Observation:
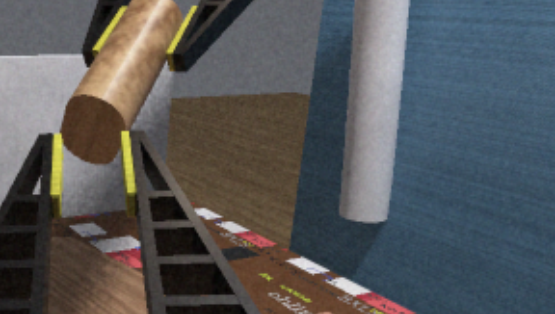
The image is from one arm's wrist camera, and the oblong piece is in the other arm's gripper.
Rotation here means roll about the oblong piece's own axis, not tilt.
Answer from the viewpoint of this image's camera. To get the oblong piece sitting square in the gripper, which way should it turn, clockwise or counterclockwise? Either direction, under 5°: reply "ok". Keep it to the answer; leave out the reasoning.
Counterclockwise
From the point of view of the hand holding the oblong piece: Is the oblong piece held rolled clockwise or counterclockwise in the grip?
Counterclockwise
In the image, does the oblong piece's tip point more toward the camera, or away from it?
Toward
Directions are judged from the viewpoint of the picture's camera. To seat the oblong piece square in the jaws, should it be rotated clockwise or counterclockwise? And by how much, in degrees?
Counterclockwise, 28°
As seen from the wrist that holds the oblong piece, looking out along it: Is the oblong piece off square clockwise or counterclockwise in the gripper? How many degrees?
Counterclockwise, 28°
